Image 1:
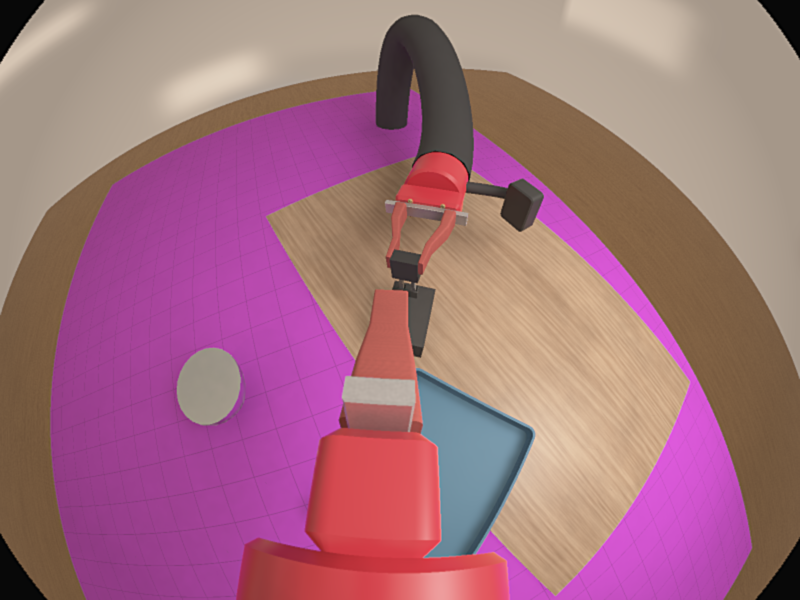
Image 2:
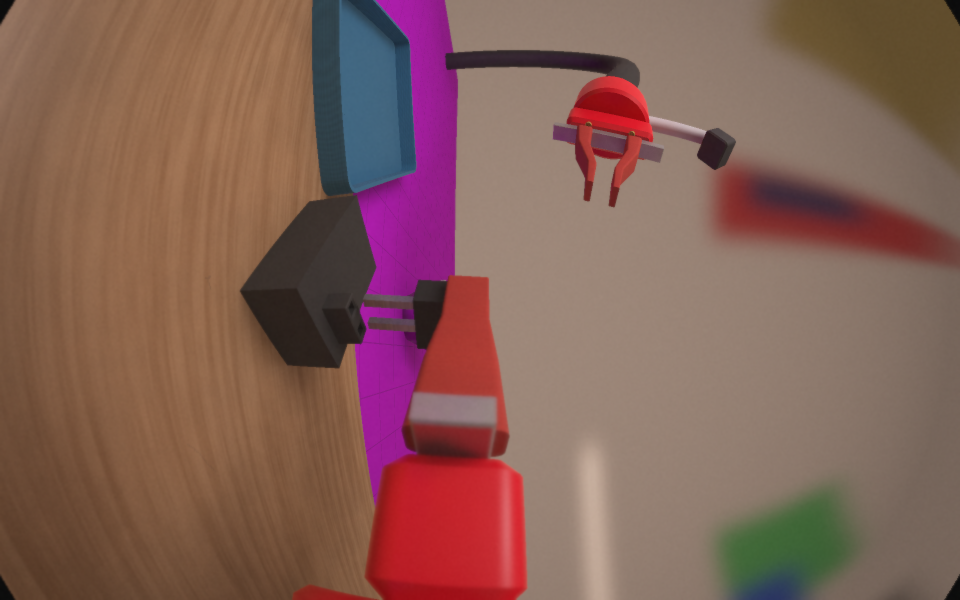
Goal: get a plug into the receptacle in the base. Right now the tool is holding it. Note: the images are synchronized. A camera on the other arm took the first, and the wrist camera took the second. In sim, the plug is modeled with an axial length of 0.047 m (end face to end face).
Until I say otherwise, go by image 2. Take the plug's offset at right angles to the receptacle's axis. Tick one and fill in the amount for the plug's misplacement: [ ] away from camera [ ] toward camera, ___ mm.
Away from camera, 2.8 mm

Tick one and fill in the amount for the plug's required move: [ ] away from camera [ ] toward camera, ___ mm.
Toward camera, 2.8 mm

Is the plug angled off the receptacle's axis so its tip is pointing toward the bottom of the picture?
No

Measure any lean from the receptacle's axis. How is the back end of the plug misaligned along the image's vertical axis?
Tilted down

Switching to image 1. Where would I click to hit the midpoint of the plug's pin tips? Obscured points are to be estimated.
(407, 288)

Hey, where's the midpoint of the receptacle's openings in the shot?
(408, 287)

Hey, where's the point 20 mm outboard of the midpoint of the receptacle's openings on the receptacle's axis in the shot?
(409, 275)

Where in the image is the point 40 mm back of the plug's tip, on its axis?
(405, 262)

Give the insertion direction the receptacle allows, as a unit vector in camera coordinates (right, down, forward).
[-0.04, 0.54, 0.84]

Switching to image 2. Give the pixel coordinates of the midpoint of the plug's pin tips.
(367, 311)

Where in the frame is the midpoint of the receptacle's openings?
(357, 319)

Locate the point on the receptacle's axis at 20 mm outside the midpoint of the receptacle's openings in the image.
(404, 318)

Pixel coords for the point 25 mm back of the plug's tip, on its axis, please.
(427, 315)

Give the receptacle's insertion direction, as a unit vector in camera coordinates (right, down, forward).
[-1.00, 0.02, 0.05]

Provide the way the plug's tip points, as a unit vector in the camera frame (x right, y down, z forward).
[-1.00, -0.05, -0.02]

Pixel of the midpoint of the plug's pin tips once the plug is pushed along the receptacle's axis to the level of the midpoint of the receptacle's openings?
(359, 311)

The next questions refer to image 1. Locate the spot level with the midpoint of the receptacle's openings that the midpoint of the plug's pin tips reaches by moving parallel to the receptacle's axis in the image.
(407, 290)
